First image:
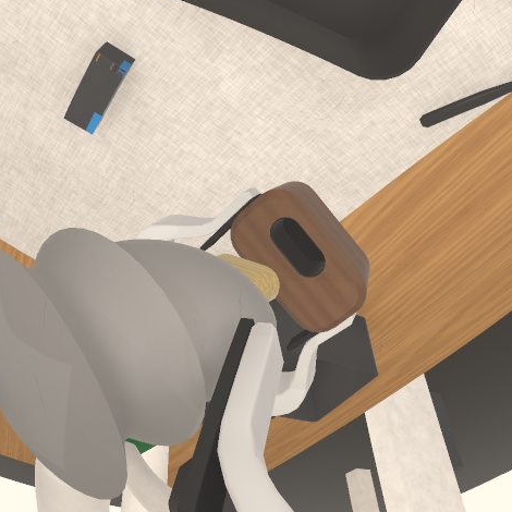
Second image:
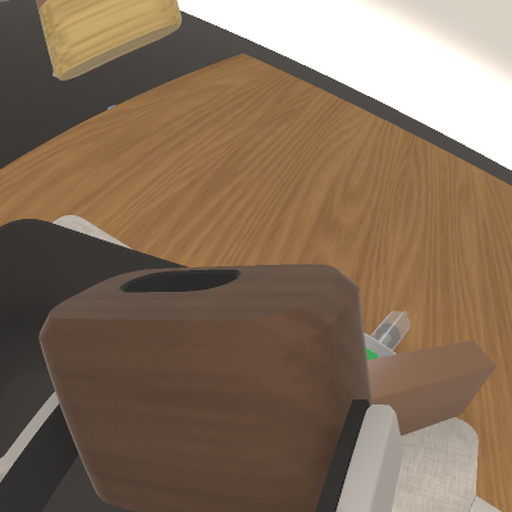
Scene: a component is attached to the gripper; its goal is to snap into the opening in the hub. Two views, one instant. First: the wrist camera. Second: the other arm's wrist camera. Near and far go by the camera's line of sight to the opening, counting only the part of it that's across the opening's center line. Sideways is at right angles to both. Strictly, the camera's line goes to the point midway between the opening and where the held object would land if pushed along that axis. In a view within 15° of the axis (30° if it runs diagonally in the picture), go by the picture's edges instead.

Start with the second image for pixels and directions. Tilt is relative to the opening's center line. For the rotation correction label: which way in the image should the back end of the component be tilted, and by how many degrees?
Right, 16.8°
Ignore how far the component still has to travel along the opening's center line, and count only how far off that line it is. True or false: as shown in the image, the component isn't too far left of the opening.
False
